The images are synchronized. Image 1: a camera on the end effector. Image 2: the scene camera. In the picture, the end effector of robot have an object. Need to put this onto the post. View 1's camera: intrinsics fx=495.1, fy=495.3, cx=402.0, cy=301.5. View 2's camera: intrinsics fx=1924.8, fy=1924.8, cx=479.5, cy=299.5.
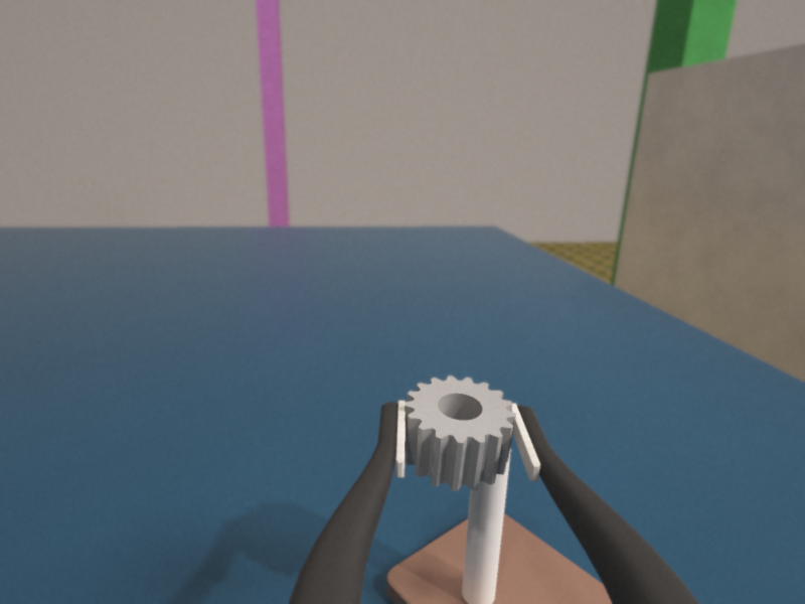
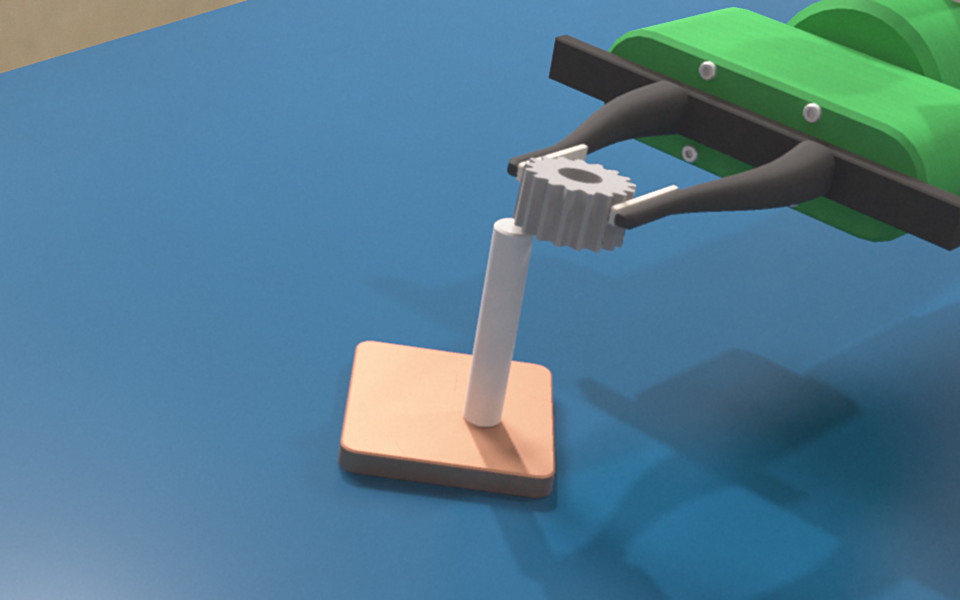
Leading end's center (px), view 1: [454, 451]
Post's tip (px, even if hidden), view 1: [492, 443]
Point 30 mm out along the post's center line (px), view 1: [502, 342]
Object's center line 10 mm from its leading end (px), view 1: [458, 420]
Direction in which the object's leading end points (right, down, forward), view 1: [-0.05, 0.91, 0.41]
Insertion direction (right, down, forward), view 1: [-0.02, 0.95, 0.31]
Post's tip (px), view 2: [514, 226]
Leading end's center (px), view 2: [567, 230]
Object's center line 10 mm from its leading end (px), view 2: [576, 192]
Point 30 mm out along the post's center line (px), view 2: [534, 112]
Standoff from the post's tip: 1.6 mm
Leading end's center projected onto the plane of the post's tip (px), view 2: [566, 236]
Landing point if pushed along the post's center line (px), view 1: [454, 456]

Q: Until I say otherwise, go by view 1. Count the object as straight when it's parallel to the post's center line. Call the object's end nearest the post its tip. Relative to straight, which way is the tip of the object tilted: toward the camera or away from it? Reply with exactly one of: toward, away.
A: away

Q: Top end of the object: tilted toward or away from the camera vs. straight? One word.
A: toward

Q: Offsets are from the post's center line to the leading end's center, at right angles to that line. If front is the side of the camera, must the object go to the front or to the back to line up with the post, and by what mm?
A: To the back, 8.5 mm.

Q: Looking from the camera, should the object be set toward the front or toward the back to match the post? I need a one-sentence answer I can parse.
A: It should be set toward the back.

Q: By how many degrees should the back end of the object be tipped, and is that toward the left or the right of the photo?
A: 2.4°, toward the left.

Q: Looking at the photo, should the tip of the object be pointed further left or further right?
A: It should be pointed further right.

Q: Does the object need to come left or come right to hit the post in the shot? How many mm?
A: Right, 9.8 mm

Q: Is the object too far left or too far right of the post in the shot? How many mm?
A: Left, 9.8 mm

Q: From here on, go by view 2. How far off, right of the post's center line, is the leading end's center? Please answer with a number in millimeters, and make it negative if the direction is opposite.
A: 13.0

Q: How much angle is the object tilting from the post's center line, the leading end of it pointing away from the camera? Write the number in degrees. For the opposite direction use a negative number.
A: -5.7
